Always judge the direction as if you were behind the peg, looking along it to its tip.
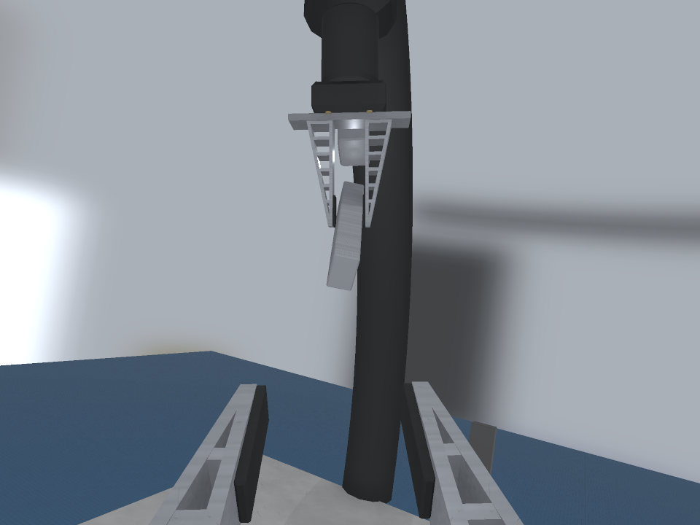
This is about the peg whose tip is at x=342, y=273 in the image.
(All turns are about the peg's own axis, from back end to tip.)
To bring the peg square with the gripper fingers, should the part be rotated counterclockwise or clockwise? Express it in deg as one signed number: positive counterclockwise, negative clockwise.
-14
